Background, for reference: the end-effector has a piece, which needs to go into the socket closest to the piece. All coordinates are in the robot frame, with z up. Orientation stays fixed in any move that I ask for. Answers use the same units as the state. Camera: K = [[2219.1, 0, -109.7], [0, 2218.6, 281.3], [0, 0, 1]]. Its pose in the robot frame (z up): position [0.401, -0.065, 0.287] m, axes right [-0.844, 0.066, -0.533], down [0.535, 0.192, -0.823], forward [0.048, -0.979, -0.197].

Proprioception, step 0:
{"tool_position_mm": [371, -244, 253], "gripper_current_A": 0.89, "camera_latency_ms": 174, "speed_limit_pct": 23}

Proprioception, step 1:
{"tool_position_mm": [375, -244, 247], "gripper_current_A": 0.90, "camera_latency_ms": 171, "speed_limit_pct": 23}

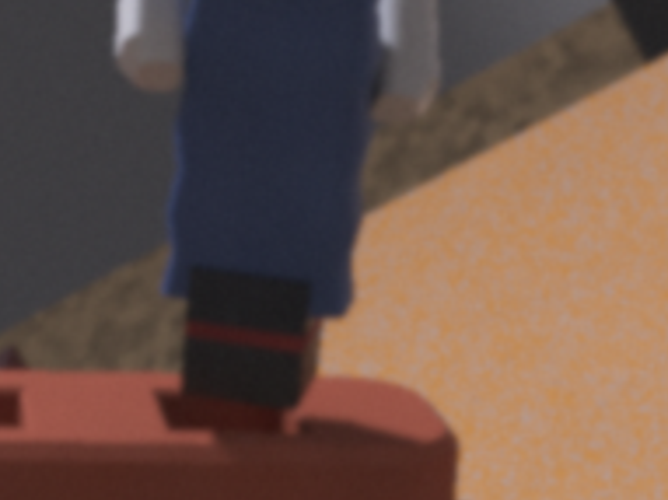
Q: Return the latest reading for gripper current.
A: 0.90 A
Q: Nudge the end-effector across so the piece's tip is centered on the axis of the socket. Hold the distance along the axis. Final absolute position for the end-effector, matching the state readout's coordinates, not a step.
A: [376, -247, 248]
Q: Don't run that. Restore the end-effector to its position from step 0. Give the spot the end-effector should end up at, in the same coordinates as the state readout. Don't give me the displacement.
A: [371, -244, 253]
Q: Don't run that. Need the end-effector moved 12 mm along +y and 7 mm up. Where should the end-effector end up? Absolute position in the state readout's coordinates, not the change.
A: [375, -232, 254]
